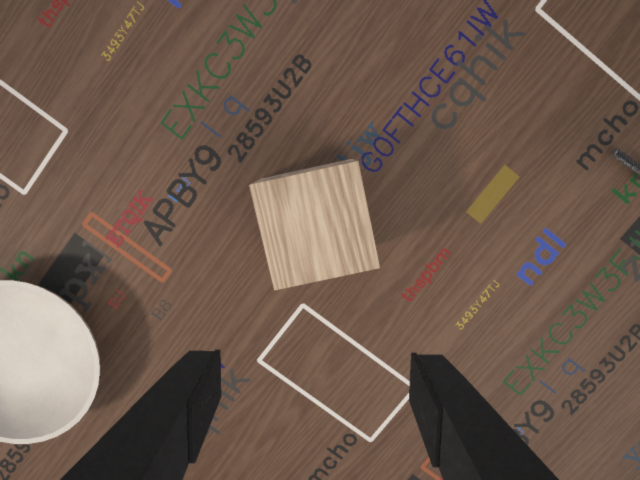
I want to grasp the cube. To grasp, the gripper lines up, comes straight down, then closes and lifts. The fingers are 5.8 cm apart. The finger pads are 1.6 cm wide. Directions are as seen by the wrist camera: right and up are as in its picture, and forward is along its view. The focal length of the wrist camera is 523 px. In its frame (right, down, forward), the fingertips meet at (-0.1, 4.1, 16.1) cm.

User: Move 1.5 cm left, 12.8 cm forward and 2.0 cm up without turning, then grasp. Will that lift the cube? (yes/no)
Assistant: no

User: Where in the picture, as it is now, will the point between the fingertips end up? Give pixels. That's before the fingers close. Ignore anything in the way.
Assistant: (289, 278)

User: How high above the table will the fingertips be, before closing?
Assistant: 2.2 cm
